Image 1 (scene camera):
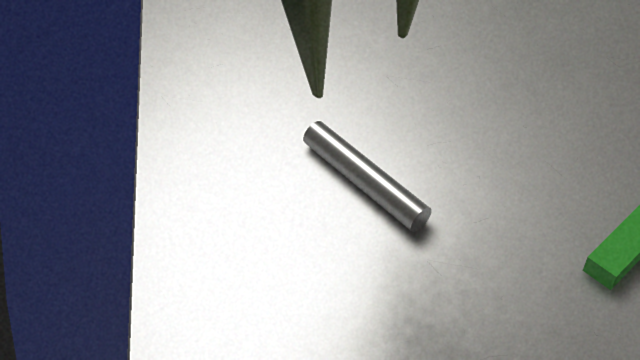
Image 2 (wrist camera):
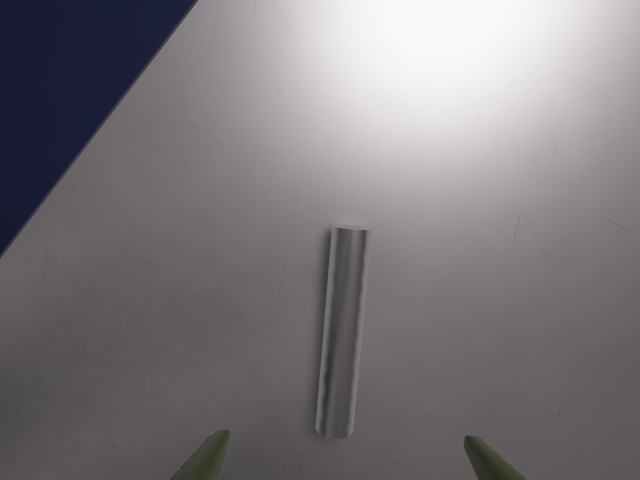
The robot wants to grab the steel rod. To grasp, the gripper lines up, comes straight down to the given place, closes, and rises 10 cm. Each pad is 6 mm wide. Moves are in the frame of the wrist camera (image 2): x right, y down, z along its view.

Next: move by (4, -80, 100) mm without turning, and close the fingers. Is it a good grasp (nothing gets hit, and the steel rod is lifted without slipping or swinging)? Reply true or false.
false
